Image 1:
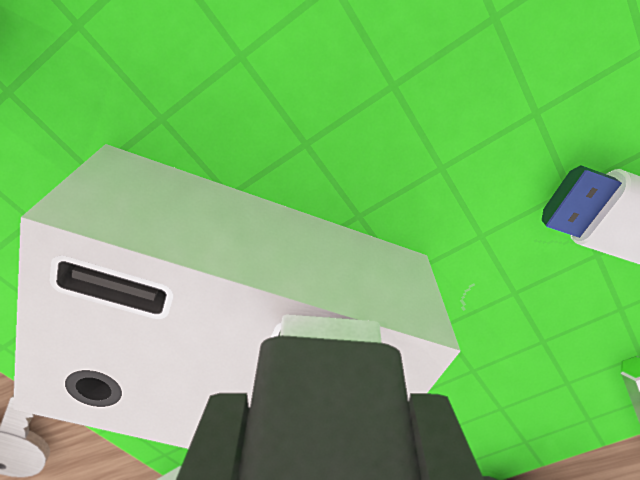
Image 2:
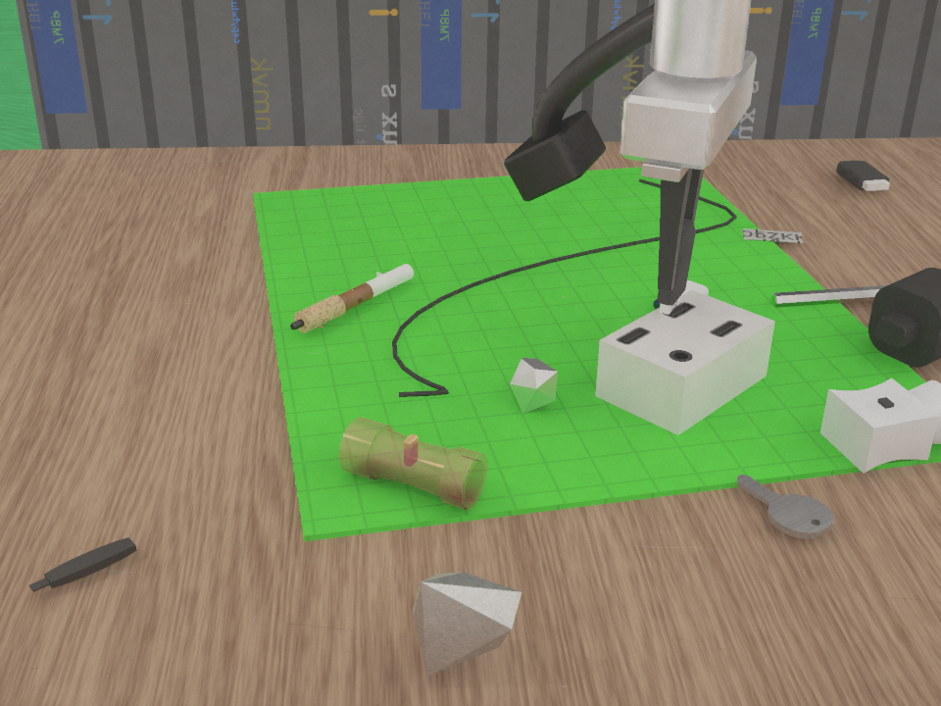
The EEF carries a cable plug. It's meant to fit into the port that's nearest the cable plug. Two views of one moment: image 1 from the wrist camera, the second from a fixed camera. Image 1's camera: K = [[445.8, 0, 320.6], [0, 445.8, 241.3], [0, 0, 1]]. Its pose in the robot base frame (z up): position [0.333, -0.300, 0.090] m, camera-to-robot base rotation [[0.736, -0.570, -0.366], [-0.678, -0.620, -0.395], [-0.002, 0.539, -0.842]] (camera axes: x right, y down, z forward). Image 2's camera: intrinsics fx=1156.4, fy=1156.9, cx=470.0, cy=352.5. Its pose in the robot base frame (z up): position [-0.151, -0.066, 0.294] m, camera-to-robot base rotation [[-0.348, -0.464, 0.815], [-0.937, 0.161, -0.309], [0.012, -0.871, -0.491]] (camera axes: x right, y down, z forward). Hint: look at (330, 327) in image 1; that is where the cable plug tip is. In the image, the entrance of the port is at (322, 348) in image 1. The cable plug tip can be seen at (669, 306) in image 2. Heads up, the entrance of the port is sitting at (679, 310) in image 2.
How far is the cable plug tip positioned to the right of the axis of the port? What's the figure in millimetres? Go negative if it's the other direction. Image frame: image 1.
1.3
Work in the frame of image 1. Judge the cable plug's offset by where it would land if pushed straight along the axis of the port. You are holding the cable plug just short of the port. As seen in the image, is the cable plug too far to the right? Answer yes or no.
Yes
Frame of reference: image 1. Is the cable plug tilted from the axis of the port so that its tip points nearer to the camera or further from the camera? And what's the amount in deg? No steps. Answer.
nearer, 3°
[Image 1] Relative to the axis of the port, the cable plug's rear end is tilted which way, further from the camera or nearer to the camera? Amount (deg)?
further, 3°
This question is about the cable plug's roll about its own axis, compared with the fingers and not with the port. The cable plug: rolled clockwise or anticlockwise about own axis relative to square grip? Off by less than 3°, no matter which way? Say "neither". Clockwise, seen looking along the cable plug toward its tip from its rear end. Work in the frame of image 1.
clockwise
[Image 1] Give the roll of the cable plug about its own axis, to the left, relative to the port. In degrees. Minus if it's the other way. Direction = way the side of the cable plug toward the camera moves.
17
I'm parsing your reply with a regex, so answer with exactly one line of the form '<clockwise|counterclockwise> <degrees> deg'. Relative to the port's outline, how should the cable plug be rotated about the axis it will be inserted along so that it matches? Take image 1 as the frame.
clockwise 17 deg
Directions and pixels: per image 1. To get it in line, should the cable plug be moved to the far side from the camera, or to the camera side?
To the far side from the camera, 5.6 mm.
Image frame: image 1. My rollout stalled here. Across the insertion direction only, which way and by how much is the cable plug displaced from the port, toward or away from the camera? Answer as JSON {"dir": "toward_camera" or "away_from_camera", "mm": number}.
{"dir": "toward_camera", "mm": 5.6}
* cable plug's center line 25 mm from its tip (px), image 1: (329, 469)
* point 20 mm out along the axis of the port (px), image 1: (323, 449)
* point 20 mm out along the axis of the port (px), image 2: (683, 274)
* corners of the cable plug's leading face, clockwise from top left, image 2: (669, 298), (679, 301), (668, 315), (658, 312)
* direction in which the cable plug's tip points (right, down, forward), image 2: [-0.06, 0.85, 0.52]
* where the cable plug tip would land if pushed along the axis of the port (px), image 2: (669, 307)
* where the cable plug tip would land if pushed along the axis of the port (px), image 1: (330, 326)
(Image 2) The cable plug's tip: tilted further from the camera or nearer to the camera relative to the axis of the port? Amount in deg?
further, 2°
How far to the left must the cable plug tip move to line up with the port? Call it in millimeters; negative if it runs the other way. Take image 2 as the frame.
-5.3
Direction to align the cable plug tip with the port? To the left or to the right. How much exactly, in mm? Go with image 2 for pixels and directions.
right, 5.3 mm
